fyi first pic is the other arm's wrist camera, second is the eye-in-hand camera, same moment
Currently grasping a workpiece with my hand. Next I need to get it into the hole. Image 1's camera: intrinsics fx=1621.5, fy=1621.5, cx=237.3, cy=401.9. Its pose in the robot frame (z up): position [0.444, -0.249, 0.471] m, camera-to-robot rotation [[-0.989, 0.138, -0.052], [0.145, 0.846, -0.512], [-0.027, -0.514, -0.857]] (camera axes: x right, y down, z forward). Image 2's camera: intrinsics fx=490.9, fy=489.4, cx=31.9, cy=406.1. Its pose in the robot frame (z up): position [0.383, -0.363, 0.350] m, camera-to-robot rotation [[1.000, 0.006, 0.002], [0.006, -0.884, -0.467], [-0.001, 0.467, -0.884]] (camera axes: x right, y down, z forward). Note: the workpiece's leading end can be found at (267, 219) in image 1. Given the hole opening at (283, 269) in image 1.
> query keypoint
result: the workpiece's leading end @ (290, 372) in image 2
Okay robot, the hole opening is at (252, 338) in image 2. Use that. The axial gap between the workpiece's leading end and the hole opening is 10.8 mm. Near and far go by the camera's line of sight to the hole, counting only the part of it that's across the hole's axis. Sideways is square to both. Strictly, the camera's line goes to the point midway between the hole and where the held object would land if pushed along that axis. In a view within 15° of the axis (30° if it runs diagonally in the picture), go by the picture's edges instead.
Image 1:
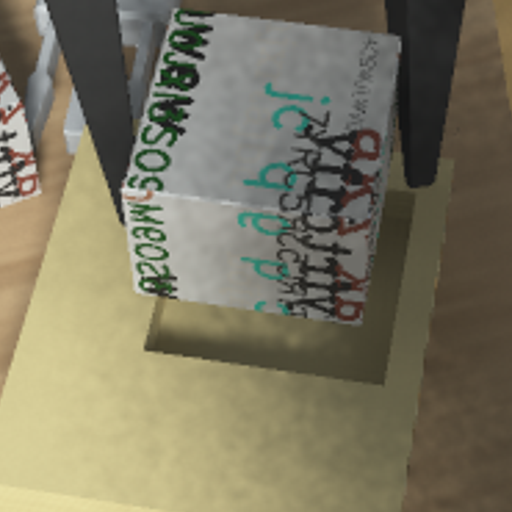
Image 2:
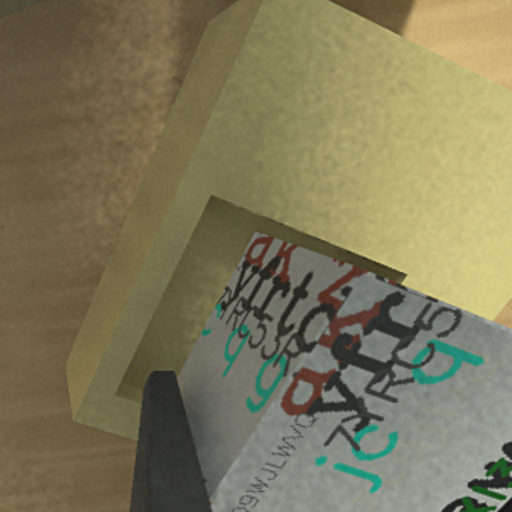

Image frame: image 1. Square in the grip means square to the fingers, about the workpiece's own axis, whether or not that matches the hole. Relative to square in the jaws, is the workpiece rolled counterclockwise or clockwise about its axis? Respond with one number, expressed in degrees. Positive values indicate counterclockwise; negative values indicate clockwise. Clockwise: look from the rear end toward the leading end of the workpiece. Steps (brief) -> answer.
Across its leading end, its midline runs from (159, 204) to (377, 234)
Square in the fingers, that would run from (157, 234) to (376, 204)
So it's rolled about 19° clockwise
So: -19

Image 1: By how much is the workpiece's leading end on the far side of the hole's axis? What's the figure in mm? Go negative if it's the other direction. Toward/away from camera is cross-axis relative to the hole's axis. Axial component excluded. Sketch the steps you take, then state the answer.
Image 1: leading end at (267, 219), hole at (283, 269)
Image 2: leading end at (290, 372), hole at (252, 338)
Let g be the gap along the axis, d the offset away from image 1's camera, and s the offset to the right in image 1
s ≈ -2.3 mm
In image 1 it looks 7.3 mm out along the axis: 0.58 g + 0.81 d + 0.01 s = 7.3
In image 2 it looks 0.0 mm across the axis (down is positive): 0.88 d + 0.48 s = 0.0
Solving: g = 10.9 mm, d = 1.3 mm
So: 1.3

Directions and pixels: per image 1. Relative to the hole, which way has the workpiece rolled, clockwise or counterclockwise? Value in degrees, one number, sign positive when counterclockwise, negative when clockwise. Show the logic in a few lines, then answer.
Across its leading end, its midline runs from (159, 204) to (377, 234)
Matched to the hole, that would run from (159, 204) to (377, 234)
So it's rolled about 0°
So: 0
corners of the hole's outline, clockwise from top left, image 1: (191, 163), (416, 192), (384, 385), (143, 350)
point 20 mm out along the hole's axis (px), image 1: (283, 186)
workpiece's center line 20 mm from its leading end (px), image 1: (266, 130)
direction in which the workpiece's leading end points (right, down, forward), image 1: [0.02, 0.51, 0.86]
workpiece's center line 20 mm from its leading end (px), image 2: (369, 439)
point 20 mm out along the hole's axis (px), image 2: (310, 388)
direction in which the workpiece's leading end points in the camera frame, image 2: [0.00, -0.46, 0.89]
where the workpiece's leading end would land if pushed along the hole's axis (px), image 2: (262, 347)
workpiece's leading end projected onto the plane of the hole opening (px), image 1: (268, 262)
